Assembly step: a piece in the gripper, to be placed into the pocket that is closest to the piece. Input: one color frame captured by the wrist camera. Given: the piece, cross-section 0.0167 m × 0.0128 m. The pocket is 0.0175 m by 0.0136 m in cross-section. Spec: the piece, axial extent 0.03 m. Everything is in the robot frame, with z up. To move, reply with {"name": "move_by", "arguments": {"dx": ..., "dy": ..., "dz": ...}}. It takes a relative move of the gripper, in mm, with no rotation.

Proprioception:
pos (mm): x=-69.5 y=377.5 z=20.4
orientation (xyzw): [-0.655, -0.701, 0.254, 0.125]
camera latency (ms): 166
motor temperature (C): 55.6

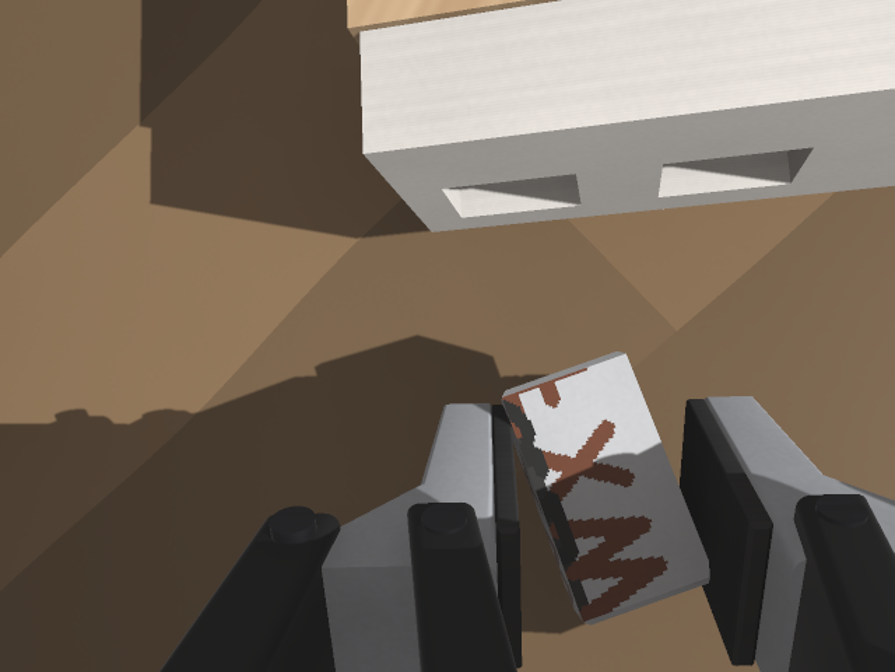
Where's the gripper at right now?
x=-69.5 y=377.5 z=20.4
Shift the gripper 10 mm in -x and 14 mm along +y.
{"name": "move_by", "arguments": {"dx": -10.0, "dy": 14.0, "dz": 0.0}}
